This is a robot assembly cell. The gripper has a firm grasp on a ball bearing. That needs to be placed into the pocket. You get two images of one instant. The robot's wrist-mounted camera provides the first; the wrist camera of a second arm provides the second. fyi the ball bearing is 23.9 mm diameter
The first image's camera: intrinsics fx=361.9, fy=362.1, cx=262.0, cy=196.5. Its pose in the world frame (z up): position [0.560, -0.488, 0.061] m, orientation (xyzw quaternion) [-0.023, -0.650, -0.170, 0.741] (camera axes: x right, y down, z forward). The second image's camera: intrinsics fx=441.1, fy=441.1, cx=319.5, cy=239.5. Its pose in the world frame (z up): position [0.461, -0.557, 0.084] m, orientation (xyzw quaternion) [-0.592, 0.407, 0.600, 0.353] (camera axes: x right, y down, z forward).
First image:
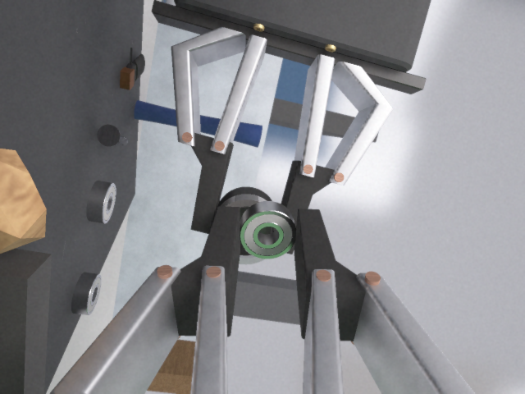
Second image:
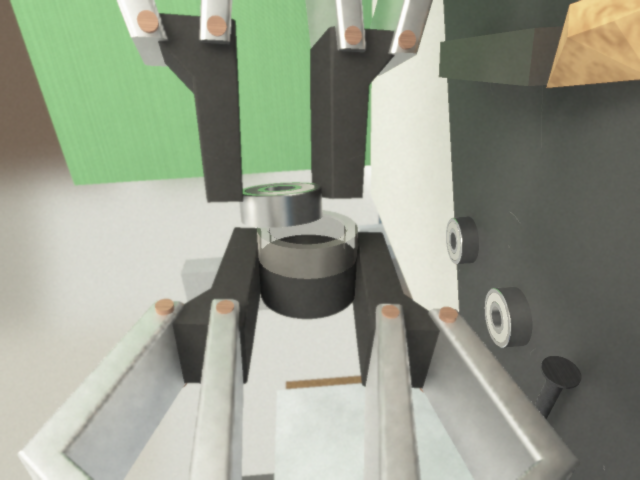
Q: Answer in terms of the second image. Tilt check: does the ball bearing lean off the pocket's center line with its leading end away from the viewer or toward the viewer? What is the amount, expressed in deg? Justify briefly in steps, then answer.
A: If it were straight, the ball bearing would be seen about 68° from end-on
It's seen about 78° from end-on
Its tail end leans 78 - 68 = 10° away from the viewer, so its leading end points toward the viewer
Answer: Toward, 10 deg
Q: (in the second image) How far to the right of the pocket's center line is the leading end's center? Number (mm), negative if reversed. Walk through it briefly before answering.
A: Leading end at (282, 217), pocket at (307, 227)
Gap along the axis ≈ 6.5 mm
Pushed straight in, it lands at (283, 237)
Its miss has a component of 24.8 px to the left
Scale that way ≈ 3.26 px/mm
Offset = 24.8 / 3.26 = 7.6 mm
Answer: -7.6
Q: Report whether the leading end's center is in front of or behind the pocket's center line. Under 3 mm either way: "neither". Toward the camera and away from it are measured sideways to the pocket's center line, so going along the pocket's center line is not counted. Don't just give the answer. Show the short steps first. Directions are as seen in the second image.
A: The second image: leading end at (282, 217), pocket at (307, 227)
The first image: leading end at (267, 225), pocket at (246, 232)
Let g be the gap along the axis, d the offset away from the second image's camera, and s the offset to the right in the second image
s ≈ -7.6 mm
In the second image it looks 2.8 mm out along the axis: 0.92 g + 0.39 d + 0.01 s = 2.8
In the first image it looks -3.2 mm out along the axis: 0.36 g + 0.91 d - 0.2 s = -3.2
Solving: g = 6.4 mm, d = -7.7 mm
Answer: In front
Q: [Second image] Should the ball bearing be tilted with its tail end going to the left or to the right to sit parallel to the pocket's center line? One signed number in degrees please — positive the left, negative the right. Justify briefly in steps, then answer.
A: Leading end at (282, 217)
10 mm back along its center line: (279, 183)
If it were straight, that would be at (281, 184)
The difference has a component of 1.7 px to the left
At about 3.52 px/mm, that's 1.7 / 3.52 = 0.5 mm
Its tail end leans asin(0.5 / 10) = 3° that way, so its leading end points to the right
Answer: -3
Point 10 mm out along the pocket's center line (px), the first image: (246, 241)
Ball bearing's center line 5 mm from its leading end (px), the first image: (267, 231)
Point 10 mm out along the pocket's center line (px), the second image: (307, 197)
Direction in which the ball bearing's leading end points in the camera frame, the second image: [0.05, 0.96, 0.27]
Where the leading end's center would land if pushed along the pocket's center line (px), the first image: (266, 220)
